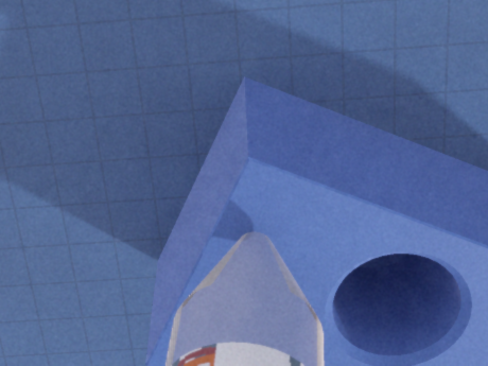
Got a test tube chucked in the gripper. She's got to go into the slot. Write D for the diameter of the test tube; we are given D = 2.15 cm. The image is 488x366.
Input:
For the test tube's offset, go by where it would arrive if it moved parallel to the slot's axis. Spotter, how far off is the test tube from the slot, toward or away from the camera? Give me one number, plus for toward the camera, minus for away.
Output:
+20 mm

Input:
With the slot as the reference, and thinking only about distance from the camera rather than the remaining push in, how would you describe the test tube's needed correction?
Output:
Further from the camera

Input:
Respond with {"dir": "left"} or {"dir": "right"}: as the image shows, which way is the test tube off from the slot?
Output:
{"dir": "left"}

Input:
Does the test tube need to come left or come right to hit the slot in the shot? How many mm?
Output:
Right, 21 mm

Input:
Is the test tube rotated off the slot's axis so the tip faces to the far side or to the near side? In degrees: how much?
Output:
5.7 degrees to the near side

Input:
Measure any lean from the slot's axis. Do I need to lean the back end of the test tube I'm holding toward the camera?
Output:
Yes.

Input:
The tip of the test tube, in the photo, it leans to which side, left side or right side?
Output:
right

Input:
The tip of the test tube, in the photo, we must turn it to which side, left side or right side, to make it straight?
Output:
left

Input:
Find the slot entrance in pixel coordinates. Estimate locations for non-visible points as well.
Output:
(398, 311)

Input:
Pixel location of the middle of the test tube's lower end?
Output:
(255, 244)

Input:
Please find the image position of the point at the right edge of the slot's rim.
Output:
(463, 301)

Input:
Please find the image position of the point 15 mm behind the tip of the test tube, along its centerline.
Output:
(249, 313)

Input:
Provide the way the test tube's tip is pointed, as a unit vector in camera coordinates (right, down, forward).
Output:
[0.10, -0.54, 0.84]

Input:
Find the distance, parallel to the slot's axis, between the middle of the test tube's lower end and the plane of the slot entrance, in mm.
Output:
2 mm

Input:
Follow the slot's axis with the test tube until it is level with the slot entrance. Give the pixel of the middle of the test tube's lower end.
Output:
(254, 236)

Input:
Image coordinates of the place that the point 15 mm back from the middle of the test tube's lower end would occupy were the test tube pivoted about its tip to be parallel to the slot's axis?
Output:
(258, 304)
